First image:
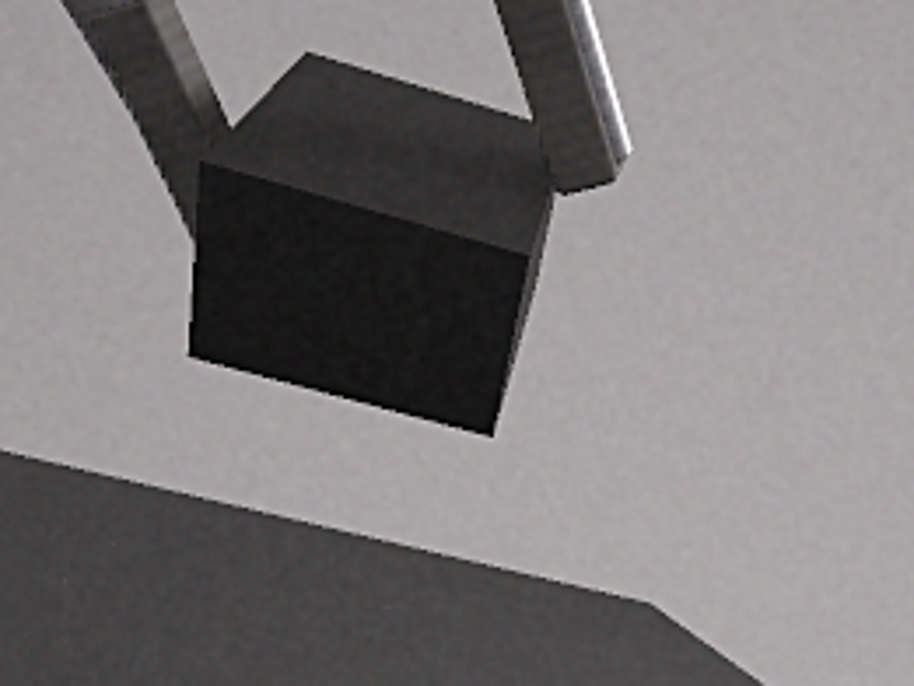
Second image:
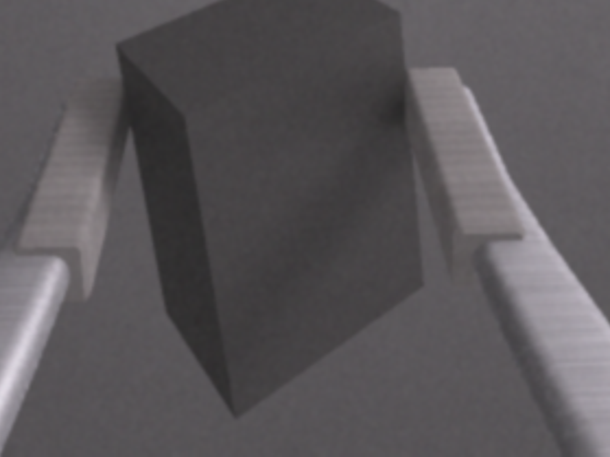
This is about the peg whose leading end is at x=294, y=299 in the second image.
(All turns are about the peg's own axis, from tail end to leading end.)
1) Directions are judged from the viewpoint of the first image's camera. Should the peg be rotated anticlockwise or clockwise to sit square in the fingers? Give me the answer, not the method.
anticlockwise

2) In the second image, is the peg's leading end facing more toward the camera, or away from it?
away

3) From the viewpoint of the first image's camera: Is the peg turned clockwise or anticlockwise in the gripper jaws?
clockwise

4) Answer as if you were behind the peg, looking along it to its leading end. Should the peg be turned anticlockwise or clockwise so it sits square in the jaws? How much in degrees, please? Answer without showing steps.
32° clockwise
